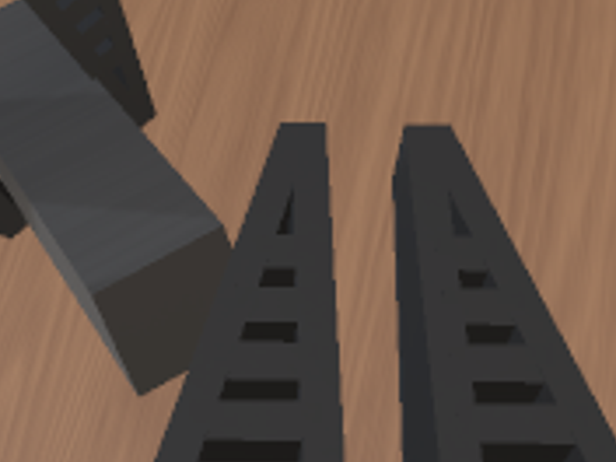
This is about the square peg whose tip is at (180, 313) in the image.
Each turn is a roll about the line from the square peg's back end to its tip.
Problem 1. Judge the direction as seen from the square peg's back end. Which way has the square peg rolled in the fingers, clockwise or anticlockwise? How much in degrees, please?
16° anticlockwise
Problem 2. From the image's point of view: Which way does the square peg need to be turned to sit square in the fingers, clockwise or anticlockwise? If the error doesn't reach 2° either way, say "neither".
Anticlockwise
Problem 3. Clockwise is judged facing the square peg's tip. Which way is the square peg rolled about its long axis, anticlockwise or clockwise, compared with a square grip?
Clockwise
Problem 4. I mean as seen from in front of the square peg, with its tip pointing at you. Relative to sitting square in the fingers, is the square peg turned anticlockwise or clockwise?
Clockwise
